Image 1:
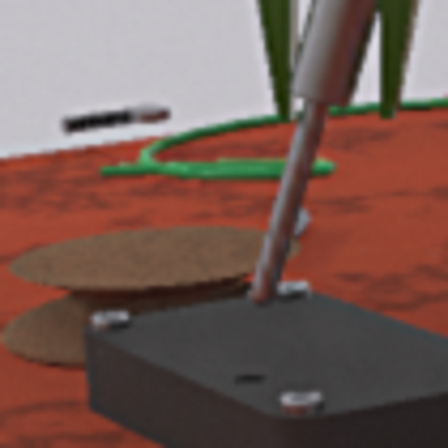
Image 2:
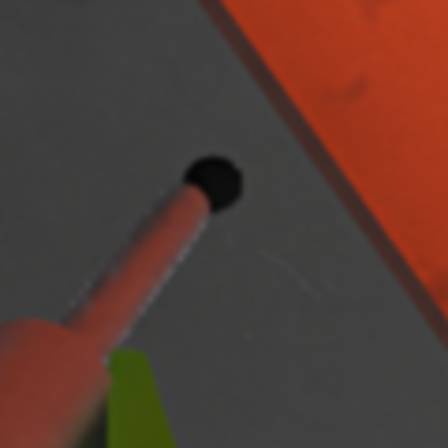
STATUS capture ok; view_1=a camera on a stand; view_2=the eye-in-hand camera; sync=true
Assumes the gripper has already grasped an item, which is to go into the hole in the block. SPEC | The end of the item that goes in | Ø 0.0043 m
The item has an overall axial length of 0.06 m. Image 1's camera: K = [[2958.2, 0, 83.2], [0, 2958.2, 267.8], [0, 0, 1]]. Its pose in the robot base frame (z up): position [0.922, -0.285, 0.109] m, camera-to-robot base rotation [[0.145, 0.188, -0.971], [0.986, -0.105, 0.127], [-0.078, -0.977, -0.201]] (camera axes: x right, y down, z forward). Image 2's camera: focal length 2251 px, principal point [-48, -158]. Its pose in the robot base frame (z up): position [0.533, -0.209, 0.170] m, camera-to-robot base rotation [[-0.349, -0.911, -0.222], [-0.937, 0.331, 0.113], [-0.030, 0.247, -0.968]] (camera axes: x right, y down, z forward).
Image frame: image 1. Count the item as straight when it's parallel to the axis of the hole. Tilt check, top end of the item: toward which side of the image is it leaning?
Right
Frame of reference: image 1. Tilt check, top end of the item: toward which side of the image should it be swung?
Left
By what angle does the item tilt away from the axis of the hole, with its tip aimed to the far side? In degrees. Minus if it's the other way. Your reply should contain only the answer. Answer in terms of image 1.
5
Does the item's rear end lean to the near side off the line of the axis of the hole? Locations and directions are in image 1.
Yes
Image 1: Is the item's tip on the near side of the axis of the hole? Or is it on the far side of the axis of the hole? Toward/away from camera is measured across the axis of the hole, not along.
Near side
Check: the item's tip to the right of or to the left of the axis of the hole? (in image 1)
Right
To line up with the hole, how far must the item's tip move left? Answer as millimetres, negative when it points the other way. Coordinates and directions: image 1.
2.3
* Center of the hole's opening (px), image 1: [251, 378]
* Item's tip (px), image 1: [260, 305]
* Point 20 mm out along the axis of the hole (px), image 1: [242, 259]
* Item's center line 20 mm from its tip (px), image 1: [292, 189]
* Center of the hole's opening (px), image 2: [212, 184]
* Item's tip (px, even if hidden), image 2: [189, 202]
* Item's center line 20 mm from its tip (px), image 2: [113, 300]
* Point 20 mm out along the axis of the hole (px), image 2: [233, 288]
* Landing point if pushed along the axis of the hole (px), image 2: [177, 138]
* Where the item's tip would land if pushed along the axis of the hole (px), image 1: [265, 384]
